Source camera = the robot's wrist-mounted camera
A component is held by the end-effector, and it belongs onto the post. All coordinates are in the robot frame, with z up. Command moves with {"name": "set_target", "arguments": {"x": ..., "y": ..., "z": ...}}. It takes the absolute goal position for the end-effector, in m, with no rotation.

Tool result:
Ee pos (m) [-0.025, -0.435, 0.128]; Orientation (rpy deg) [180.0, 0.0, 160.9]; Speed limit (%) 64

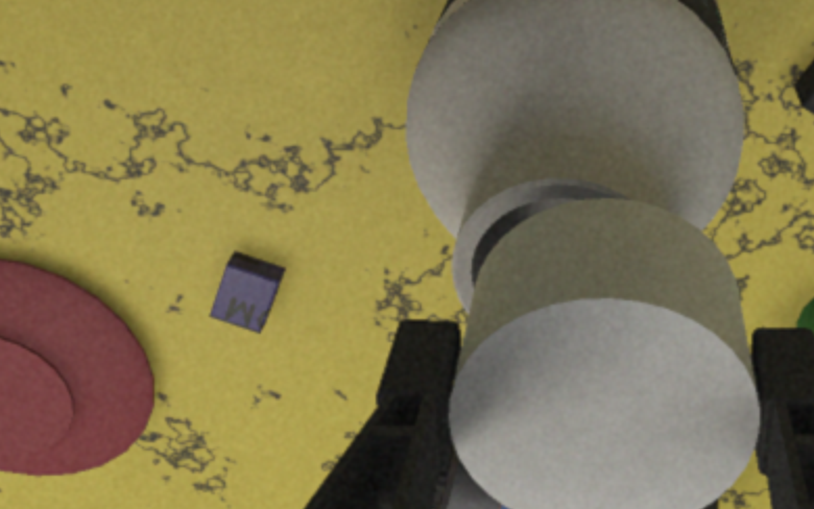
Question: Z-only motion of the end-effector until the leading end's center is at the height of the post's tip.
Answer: {"name": "set_target", "arguments": {"x": -0.025, "y": -0.435, "z": 0.120}}

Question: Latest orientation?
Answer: [180.0, 0.0, 160.9]
